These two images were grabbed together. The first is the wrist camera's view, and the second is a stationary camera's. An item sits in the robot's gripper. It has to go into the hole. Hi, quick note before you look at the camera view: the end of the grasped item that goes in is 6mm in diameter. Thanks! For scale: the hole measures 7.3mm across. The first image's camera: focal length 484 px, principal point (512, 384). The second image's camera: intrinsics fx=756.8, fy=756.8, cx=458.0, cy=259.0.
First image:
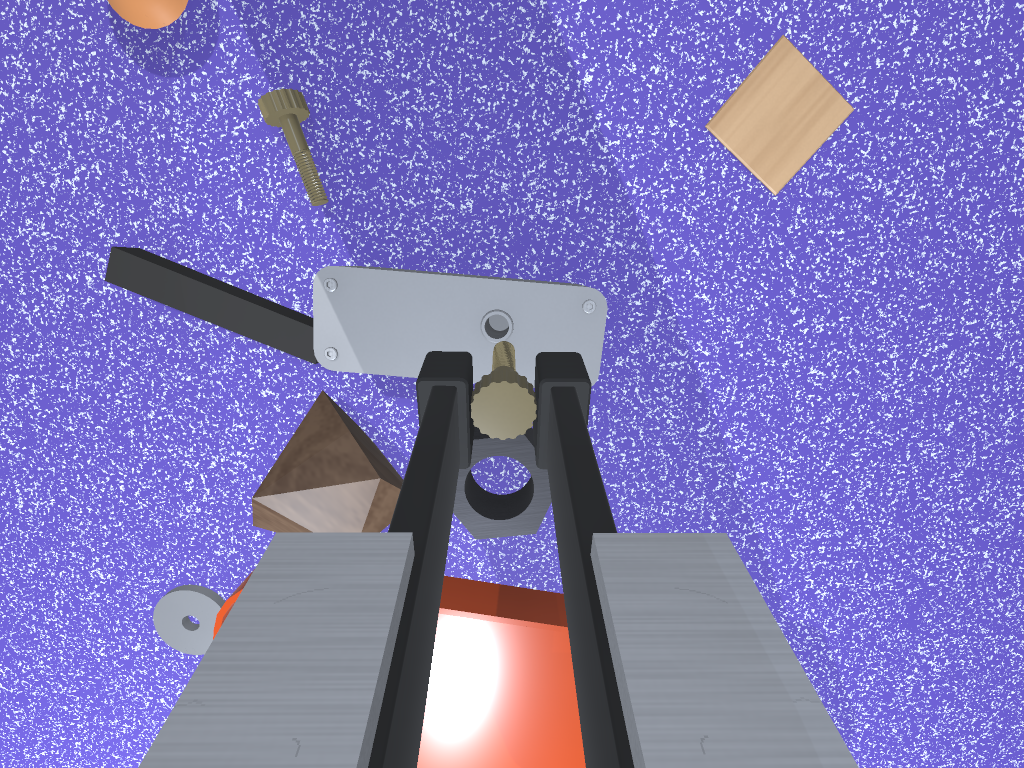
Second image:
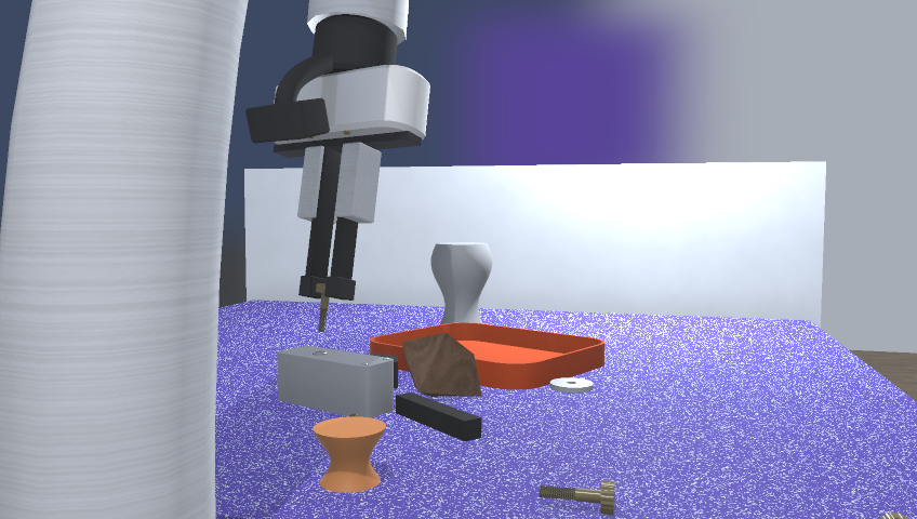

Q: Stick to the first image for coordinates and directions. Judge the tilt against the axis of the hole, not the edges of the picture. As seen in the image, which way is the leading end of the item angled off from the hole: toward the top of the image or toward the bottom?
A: top
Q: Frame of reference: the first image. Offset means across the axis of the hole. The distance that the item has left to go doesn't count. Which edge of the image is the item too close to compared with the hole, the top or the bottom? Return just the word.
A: bottom
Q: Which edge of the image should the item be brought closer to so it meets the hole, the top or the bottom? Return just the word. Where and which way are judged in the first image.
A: top
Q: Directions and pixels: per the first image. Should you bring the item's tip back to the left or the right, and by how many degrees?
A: The right, 2°
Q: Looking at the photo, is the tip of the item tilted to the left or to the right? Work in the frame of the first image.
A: To the left.
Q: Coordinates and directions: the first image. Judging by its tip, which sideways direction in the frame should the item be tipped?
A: Right
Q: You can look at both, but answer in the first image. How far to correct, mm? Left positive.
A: 2.6 mm
